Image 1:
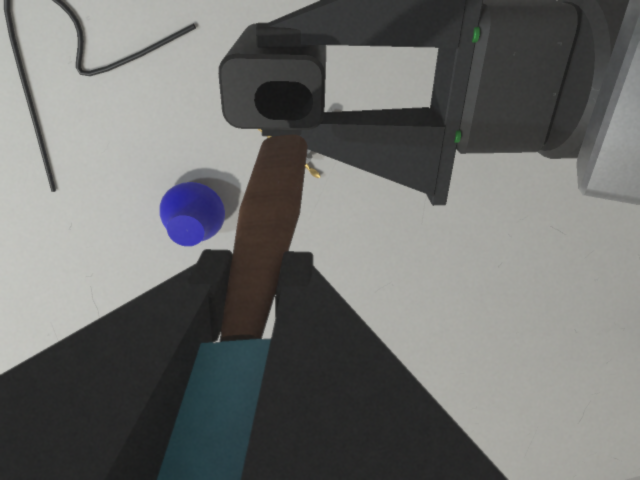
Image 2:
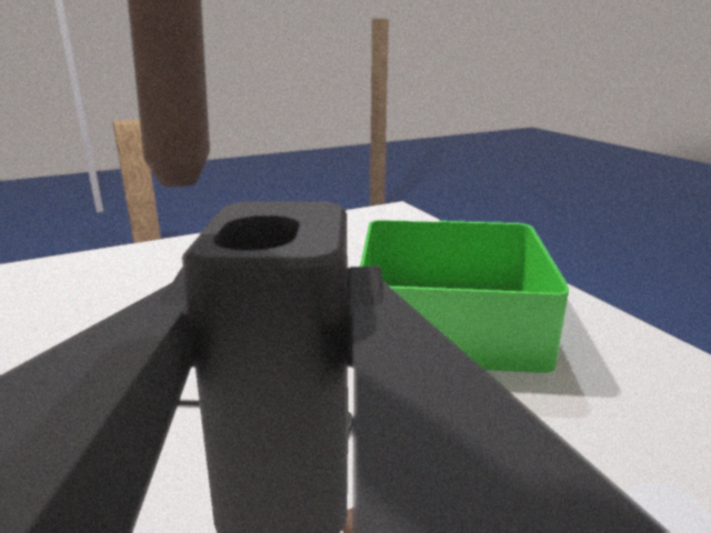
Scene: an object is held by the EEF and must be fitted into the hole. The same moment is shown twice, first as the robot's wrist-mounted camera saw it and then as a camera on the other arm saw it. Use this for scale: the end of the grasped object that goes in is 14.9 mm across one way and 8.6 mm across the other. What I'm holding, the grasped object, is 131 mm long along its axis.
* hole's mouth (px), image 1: [283, 101]
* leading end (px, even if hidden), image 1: [285, 144]
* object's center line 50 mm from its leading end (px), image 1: [267, 220]
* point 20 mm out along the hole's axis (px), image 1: [278, 123]
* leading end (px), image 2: [180, 180]
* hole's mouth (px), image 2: [258, 231]
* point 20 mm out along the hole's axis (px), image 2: [249, 100]
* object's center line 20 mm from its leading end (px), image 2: [169, 39]
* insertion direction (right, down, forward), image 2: [0.00, 0.93, 0.36]
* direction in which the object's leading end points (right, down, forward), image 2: [-0.04, 0.93, 0.36]
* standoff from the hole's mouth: 8.3 mm
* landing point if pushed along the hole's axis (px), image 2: [186, 232]
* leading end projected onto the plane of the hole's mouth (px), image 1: [287, 134]

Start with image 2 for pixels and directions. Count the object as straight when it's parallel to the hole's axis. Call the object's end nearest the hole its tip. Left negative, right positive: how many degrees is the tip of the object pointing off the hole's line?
-2°

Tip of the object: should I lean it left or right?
Right.

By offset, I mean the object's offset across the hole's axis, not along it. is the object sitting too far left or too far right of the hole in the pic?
too far left

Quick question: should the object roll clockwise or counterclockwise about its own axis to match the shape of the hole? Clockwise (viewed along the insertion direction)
clockwise

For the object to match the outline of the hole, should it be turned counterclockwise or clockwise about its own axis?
clockwise

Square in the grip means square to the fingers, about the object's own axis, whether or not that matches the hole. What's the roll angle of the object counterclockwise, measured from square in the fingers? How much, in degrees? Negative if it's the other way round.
8

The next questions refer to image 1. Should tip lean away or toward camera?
toward

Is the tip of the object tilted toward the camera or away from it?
away
